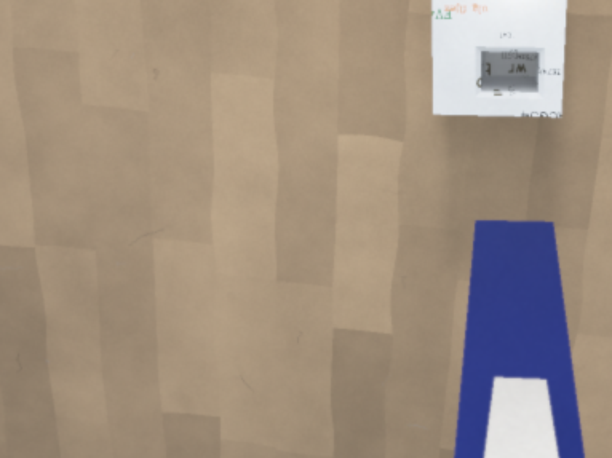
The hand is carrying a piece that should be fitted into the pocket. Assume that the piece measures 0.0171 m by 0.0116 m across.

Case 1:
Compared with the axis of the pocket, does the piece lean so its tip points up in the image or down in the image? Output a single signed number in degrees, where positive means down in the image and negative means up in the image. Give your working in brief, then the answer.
Tip at (513, 242)
30 mm back along its center line: (515, 328)
If it were straight, that would be at (512, 309)
The difference has a component of 19.2 px down in the image
At about 4.94 px/mm, that's 19.2 / 4.94 = 3.9 mm
Its rear end leans asin(3.9 / 30) = 7° that way, so its tip points up in the image
Answer: -7

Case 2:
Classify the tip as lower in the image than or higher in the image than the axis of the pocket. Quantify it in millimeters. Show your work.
Tip at (513, 242), pocket at (509, 72)
Gap along the axis ≈ 67.9 mm
Pushed straight in, it lands at (515, 157)
Its miss has a component of 84.5 px down in the image
Scale that way ≈ 3.07 px/mm
Offset = 84.5 / 3.07 = 27.5 mm
Answer: 27.5 mm lower

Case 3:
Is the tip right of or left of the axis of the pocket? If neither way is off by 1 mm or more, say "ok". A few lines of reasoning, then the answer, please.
Tip at (513, 242), pocket at (509, 72)
Gap along the axis ≈ 67.9 mm
Pushed straight in, it lands at (515, 157)
Its miss has a component of 6.7 px right
Scale that way ≈ 3.15 px/mm
Offset = 6.7 / 3.15 = 2.1 mm
Answer: right

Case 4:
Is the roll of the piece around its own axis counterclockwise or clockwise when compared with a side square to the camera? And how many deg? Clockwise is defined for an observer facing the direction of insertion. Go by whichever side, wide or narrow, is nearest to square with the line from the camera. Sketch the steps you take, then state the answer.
Across its tip, its midline runs from (477, 241) to (549, 243)
Square to the camera, that would run from (478, 242) to (549, 241)
So it's rolled about 2° clockwise
Answer: 2 deg clockwise
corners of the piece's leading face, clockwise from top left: (478, 221), (550, 222), (548, 262), (477, 261)
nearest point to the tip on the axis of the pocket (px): (505, 122)
